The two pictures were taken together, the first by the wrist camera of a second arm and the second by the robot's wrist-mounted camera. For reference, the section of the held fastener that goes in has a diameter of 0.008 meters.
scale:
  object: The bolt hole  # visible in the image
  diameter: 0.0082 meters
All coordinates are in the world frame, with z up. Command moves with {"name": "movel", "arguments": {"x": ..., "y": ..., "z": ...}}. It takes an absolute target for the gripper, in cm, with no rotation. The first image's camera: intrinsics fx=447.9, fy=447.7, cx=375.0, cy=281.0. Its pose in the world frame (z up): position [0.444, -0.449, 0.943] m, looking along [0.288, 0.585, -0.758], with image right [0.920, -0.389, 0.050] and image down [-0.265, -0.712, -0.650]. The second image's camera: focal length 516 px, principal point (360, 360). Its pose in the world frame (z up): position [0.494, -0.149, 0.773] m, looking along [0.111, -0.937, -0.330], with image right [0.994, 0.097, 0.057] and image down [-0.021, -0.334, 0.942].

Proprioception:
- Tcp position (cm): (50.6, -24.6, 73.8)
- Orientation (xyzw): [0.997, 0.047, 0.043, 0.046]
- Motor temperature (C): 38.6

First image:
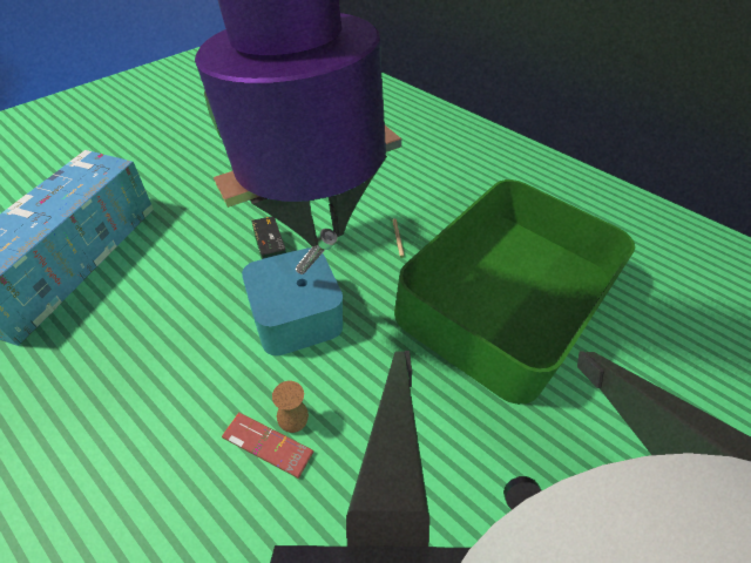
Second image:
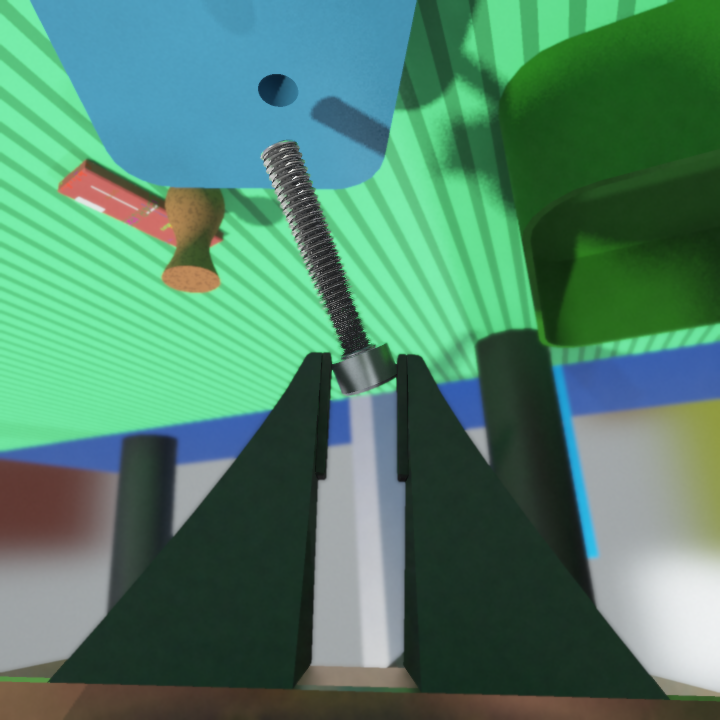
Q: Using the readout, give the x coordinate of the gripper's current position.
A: 50.6
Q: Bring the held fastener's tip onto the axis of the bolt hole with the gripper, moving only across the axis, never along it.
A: {"name": "movel", "arguments": {"x": 50.6, "y": -24.6, "z": 73.8}}
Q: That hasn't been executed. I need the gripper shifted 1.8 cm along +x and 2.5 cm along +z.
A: {"name": "movel", "arguments": {"x": 52.4, "y": -24.6, "z": 76.3}}
